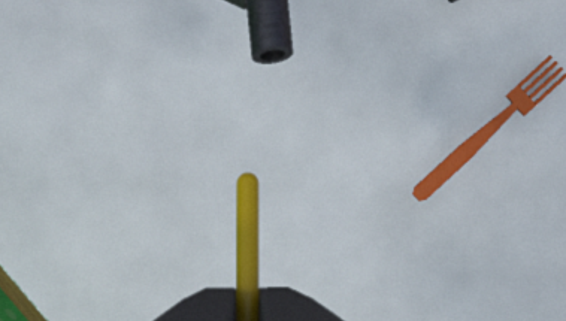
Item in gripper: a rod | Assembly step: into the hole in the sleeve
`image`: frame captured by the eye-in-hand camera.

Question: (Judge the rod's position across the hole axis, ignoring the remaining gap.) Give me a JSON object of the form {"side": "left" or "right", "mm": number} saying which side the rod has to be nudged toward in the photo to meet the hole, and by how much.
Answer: {"side": "right", "mm": 8.4}
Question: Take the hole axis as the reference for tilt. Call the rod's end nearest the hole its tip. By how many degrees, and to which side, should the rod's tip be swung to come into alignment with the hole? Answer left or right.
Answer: 5 degrees, left
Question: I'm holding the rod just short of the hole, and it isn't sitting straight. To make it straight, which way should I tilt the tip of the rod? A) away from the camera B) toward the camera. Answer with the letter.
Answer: B
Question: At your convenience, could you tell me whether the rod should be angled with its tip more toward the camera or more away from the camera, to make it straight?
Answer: Toward
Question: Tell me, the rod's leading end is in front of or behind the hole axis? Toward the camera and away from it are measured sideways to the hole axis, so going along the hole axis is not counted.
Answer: Behind
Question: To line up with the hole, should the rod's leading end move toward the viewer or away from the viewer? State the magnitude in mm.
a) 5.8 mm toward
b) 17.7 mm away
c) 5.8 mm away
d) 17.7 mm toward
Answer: a
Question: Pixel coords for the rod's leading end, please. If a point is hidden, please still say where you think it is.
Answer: (247, 172)
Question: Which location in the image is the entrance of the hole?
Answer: (272, 55)
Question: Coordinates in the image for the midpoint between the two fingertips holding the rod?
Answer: (247, 311)
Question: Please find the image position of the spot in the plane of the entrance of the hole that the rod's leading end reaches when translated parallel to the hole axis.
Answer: (237, 69)
